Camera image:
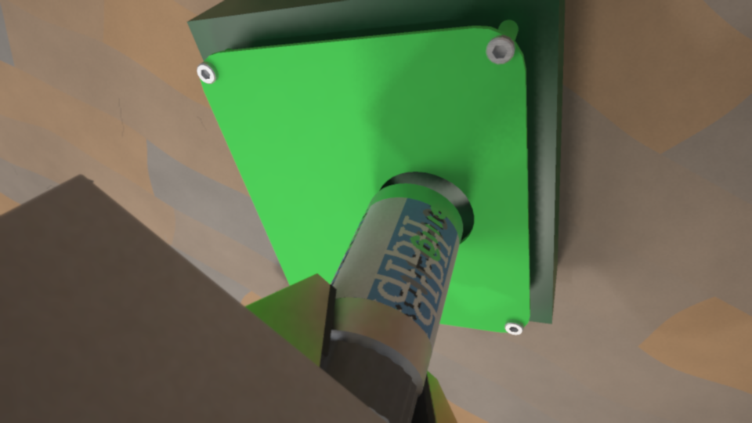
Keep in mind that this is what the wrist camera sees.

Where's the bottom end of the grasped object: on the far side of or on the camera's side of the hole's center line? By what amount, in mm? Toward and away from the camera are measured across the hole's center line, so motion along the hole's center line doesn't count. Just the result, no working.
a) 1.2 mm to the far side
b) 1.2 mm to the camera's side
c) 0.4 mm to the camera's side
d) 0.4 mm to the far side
b

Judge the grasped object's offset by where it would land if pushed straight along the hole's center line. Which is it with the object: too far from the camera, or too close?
Too close to the camera, 1.2 mm.

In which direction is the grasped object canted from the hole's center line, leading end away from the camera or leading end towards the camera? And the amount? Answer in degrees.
Towards, 1°
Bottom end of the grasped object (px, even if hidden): (415, 218)
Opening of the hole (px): (423, 213)
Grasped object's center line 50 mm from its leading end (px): (367, 349)
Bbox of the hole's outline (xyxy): [376, 171, 474, 250]
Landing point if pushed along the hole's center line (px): (419, 208)
